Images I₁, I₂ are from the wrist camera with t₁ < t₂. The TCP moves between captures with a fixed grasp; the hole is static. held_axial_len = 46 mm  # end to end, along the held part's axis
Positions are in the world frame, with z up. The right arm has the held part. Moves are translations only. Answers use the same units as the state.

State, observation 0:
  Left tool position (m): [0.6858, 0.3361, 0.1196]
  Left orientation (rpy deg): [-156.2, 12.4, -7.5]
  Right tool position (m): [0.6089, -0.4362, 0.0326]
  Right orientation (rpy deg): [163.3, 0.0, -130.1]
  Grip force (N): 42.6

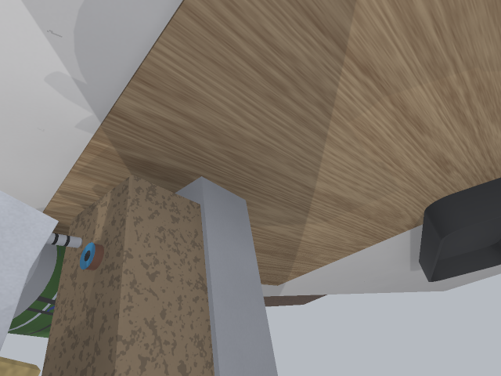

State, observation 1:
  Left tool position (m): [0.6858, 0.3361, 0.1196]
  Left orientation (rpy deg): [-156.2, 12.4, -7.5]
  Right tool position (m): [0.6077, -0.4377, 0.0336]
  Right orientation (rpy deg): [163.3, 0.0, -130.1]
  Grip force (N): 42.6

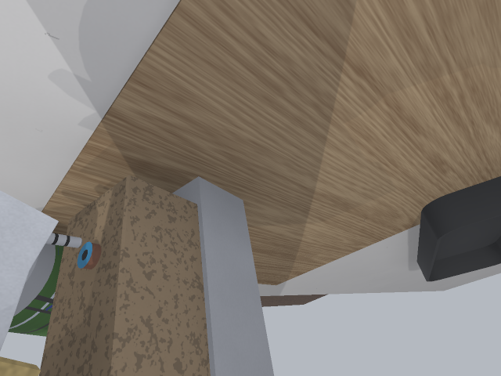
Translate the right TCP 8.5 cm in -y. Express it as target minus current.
[0.0000, -0.0850, 0.0000]
